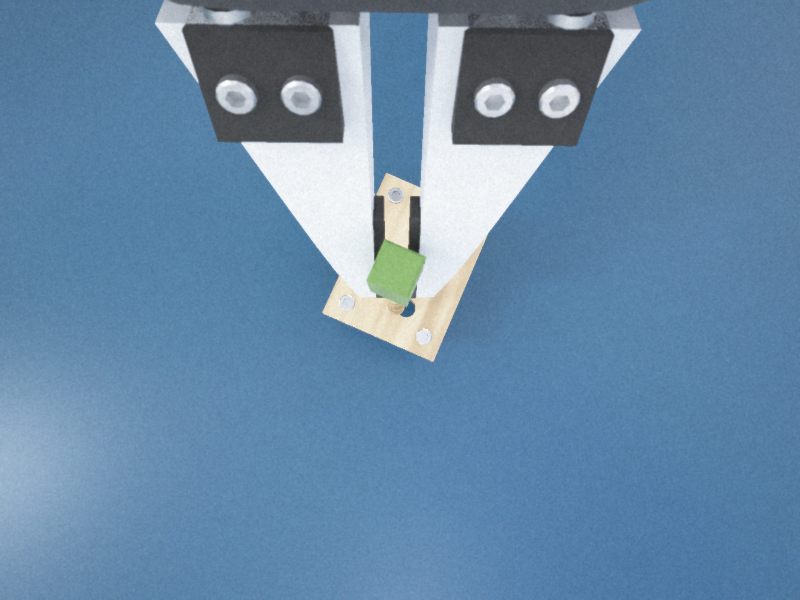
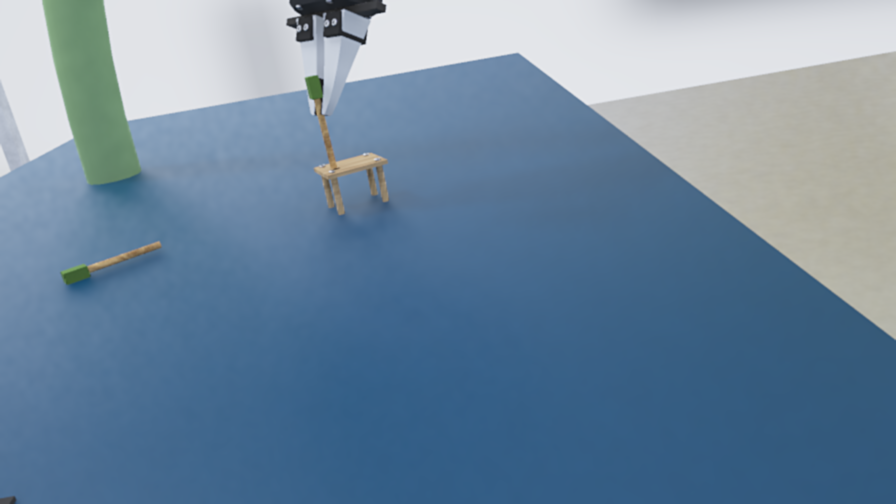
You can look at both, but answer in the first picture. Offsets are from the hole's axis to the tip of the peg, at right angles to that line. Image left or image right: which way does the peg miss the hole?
Image left

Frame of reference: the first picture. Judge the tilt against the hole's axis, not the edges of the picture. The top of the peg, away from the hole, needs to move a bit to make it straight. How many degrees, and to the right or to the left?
2° to the right

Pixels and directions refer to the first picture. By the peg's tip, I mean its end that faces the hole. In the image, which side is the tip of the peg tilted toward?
Right

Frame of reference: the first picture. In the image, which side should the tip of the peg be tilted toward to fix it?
Left
